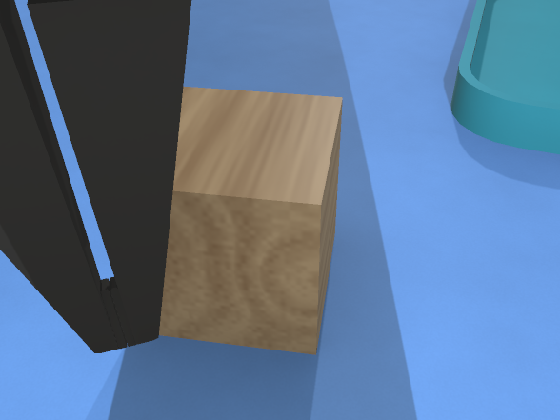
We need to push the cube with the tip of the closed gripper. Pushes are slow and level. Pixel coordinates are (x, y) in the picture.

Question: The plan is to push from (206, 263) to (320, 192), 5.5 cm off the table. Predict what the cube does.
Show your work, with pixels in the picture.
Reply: In the picture, it goes mostly right.
The center of mass is at (239, 214). Projected to the push's height, it's at (234, 148).
The push's line passes below the center of mass.
Pushing right, below the center of mass, turns it counterclockwise.
Answer: It slides, and turns counterclockwise by about 20° (seen from above).
